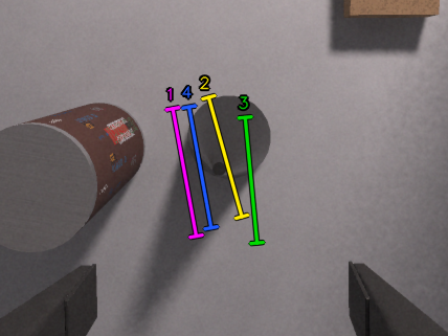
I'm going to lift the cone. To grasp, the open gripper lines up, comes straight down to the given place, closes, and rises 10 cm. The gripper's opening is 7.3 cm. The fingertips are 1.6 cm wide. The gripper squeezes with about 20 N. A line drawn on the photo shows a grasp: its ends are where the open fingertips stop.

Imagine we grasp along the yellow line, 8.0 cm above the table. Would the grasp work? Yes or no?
Yes
